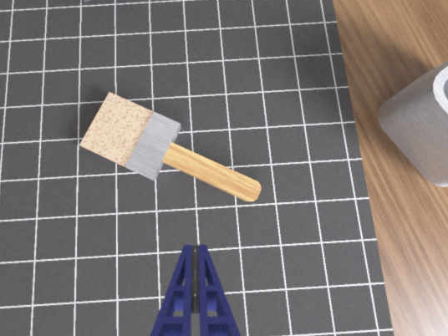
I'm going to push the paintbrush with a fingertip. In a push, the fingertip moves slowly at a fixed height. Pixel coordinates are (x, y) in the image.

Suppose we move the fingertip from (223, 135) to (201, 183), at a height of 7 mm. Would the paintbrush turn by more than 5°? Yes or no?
Yes
